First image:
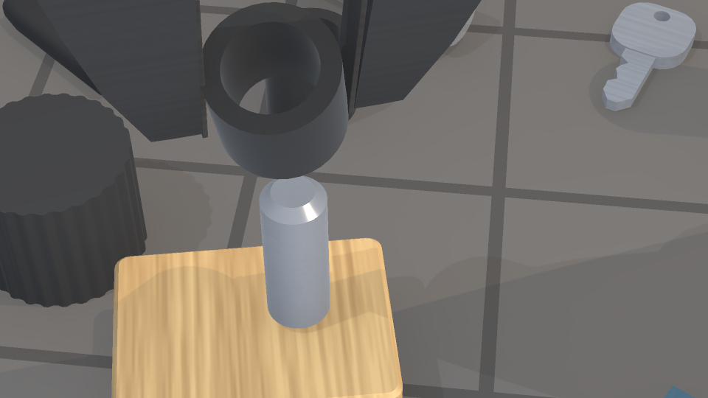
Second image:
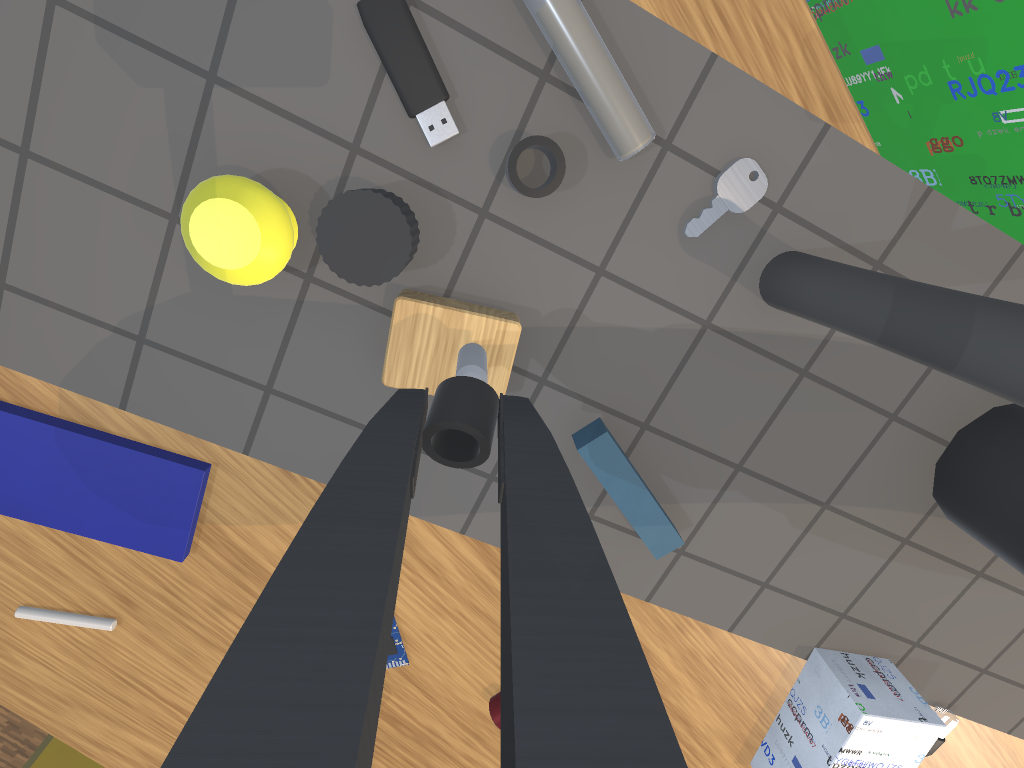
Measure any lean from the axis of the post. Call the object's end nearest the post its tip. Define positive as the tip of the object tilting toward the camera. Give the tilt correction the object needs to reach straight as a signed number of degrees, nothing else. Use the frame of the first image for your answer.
25
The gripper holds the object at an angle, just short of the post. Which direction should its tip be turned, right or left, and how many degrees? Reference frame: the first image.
Left, 4 degrees
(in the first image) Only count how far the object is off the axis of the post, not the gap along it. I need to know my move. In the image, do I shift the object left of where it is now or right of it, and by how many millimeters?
Right of it, 1.0 mm
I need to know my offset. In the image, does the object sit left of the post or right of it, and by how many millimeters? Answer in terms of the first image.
Left of it, 1.0 mm
